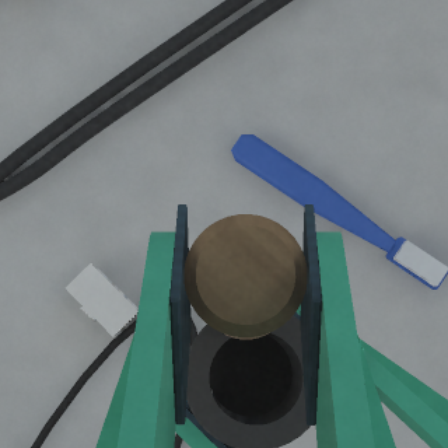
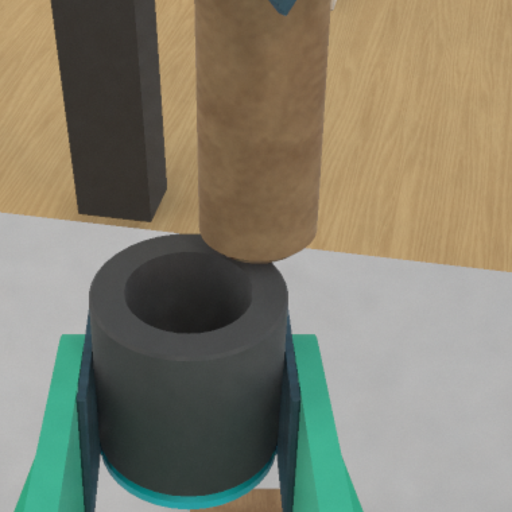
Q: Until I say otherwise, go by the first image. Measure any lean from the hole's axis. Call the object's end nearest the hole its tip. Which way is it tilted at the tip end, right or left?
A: right
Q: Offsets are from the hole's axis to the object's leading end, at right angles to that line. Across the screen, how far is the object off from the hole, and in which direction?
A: 1.8 mm to the left
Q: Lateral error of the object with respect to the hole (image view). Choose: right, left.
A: Left
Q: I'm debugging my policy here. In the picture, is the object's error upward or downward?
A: Upward
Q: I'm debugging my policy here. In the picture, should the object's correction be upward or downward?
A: Downward
